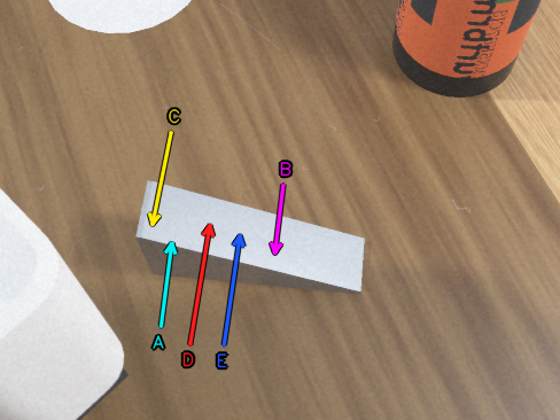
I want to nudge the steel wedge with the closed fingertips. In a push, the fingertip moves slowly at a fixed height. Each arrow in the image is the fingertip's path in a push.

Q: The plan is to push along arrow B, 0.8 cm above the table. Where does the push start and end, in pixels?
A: From (283, 185) to (274, 252)

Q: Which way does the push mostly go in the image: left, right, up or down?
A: down

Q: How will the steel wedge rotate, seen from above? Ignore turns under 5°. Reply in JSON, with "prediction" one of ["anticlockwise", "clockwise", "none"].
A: {"prediction": "clockwise"}
